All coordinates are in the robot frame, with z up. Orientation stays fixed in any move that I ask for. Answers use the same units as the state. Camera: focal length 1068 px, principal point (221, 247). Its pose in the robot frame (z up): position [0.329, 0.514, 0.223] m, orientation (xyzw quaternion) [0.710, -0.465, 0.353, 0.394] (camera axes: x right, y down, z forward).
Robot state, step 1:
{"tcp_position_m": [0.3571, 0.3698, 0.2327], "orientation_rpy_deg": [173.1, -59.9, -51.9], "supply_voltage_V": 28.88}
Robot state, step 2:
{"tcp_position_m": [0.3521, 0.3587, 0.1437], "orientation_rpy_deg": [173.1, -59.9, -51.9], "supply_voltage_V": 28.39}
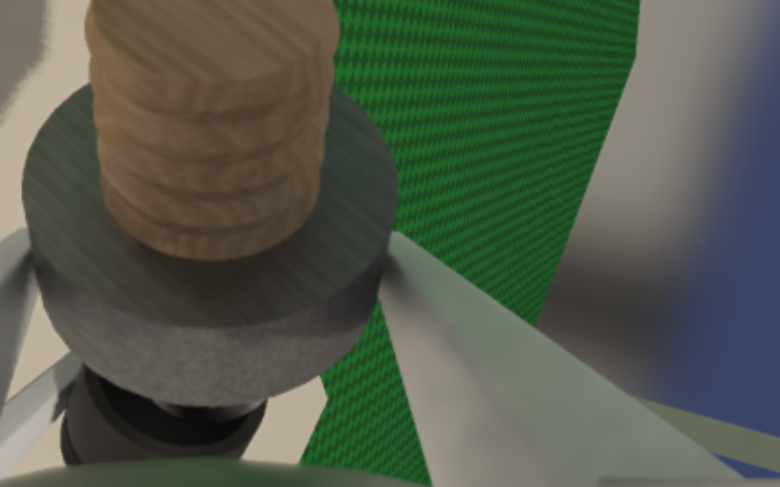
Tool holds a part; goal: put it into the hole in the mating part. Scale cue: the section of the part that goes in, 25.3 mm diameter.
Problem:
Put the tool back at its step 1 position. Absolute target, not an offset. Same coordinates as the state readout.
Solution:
[0.3571, 0.3698, 0.2327]
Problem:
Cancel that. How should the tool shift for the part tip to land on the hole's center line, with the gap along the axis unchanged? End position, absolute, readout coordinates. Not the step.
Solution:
[0.3512, 0.3614, 0.1405]
